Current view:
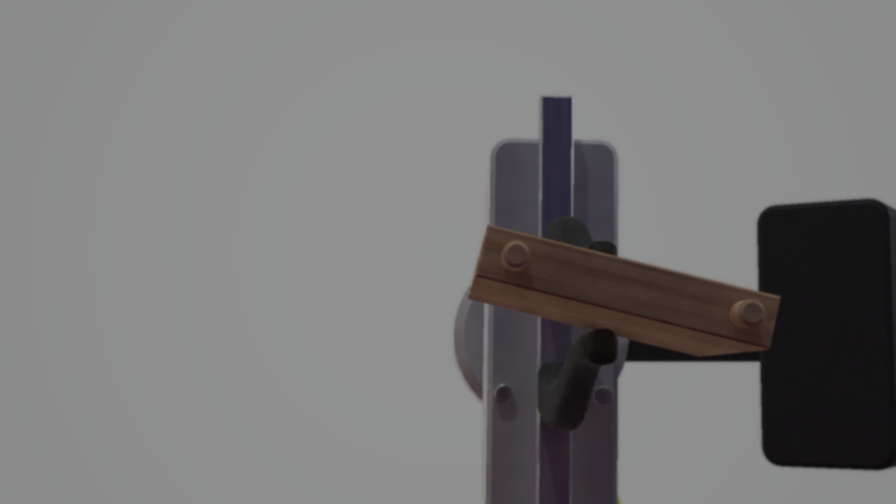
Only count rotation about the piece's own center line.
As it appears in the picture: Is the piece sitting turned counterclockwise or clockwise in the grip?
clockwise

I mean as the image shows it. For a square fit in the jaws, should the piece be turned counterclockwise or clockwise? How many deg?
counterclockwise, 13°

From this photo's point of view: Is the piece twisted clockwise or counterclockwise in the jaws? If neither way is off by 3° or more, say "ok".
clockwise

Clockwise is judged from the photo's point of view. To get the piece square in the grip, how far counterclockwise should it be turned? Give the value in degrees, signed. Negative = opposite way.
13

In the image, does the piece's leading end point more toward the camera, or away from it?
toward
